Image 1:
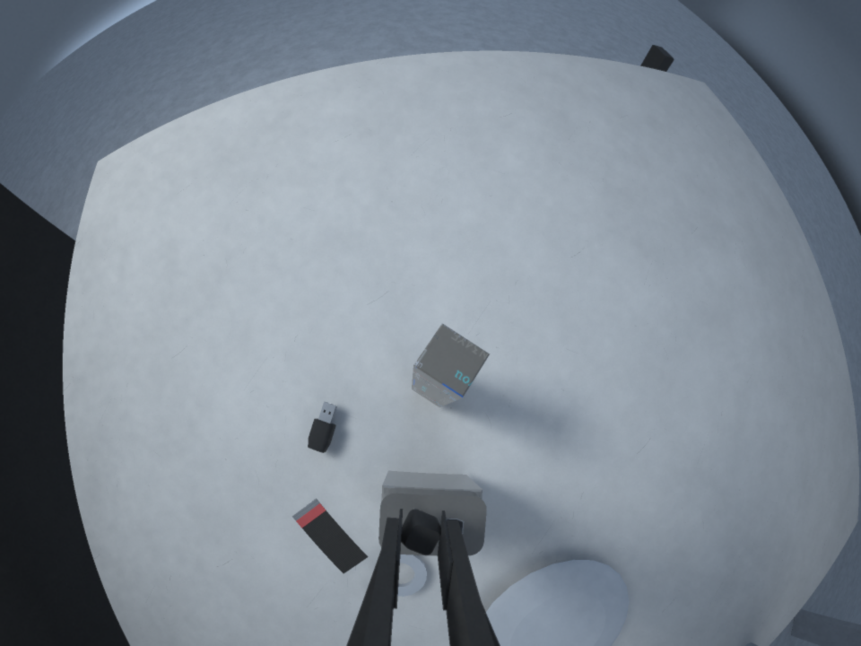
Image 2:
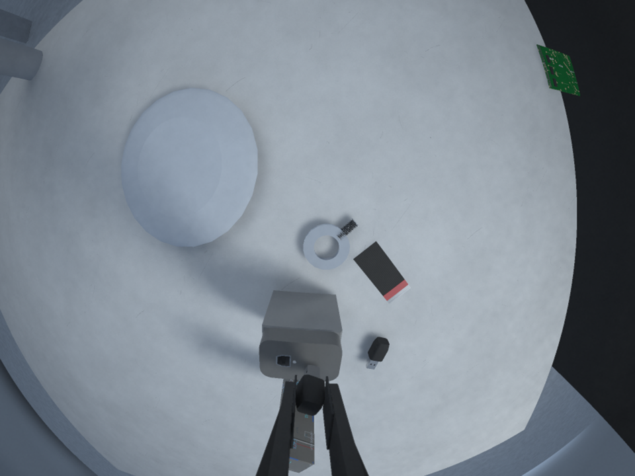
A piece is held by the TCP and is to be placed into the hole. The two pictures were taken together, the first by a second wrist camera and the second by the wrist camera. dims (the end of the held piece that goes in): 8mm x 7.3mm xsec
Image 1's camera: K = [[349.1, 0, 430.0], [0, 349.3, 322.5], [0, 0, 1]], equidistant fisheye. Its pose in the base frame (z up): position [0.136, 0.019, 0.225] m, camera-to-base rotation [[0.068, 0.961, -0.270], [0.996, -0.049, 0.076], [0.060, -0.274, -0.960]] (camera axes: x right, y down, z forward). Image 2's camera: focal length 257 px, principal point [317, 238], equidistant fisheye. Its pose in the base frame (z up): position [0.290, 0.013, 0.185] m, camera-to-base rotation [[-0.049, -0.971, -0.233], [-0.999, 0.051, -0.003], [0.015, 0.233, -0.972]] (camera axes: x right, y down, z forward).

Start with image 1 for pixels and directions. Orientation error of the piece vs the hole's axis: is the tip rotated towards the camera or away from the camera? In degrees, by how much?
towards, 0.5°

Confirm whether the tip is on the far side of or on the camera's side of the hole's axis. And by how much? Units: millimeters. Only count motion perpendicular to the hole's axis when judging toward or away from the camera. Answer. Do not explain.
camera's side, 9.3 mm

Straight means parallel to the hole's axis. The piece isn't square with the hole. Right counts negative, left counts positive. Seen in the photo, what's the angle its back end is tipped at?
-1.6°

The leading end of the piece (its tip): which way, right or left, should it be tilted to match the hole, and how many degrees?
Right, 1.6°

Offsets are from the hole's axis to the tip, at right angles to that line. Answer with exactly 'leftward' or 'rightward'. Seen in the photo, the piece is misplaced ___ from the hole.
leftward

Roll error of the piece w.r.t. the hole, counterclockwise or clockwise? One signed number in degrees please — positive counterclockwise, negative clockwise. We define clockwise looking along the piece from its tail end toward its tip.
-21.6

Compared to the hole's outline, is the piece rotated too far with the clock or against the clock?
with

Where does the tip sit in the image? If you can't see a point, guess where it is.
[417, 518]

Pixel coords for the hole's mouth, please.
[454, 527]

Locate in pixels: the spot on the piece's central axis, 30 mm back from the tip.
[422, 539]

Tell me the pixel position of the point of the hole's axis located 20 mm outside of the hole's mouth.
[460, 541]

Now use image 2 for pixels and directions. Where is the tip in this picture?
[311, 369]

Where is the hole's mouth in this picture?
[283, 360]

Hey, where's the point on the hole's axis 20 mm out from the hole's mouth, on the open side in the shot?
[279, 384]

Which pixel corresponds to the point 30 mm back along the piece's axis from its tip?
[309, 407]

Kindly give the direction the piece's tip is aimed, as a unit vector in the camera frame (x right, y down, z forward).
[0.01, -0.23, 0.97]

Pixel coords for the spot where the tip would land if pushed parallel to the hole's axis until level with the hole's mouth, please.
[311, 368]

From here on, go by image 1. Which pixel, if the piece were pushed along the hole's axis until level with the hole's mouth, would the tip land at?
[417, 517]

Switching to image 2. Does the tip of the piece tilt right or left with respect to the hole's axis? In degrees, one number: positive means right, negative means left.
1.7

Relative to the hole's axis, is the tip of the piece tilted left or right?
right
